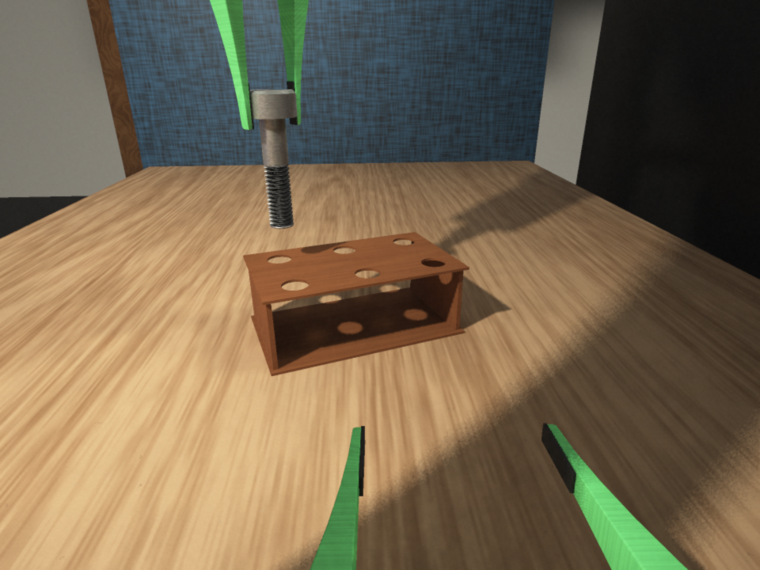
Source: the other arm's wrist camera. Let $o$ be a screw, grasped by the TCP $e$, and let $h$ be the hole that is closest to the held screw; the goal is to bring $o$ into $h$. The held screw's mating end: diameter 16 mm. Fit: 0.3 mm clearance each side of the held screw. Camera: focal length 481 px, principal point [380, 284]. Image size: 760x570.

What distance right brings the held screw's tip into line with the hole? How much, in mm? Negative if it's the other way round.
-3.8
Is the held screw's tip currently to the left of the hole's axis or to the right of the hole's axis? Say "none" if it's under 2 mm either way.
Right
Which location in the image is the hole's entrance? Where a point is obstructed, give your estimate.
[279, 258]
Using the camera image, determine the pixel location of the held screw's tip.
[282, 225]
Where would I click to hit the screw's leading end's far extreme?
[281, 222]
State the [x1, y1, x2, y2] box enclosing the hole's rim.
[267, 254, 291, 263]
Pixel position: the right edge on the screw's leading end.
[293, 224]
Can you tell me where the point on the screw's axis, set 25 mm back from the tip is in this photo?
[278, 187]
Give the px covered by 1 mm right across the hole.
1.5
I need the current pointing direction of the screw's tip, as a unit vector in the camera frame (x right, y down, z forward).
[0.01, 0.91, 0.41]
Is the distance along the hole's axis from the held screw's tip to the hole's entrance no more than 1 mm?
No
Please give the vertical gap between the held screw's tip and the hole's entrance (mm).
24.1
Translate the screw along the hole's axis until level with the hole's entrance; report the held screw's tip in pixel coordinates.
[285, 259]
